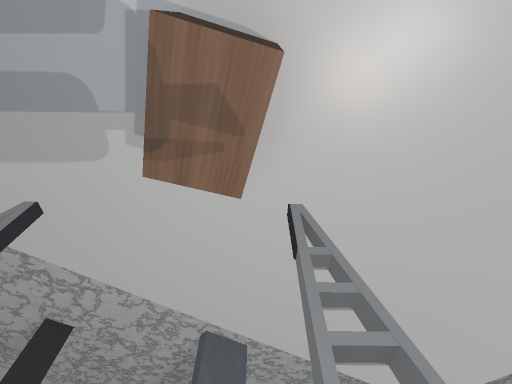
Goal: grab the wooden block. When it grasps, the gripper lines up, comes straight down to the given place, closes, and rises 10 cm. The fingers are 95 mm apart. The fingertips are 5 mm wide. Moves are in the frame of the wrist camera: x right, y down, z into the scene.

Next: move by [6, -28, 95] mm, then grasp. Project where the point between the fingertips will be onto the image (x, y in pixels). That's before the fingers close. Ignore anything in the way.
[216, 163]

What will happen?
It slips out as the fingers close.

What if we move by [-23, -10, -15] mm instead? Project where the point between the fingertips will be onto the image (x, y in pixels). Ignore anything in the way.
[77, 182]

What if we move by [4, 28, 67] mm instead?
[207, 246]

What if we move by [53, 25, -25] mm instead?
[317, 299]
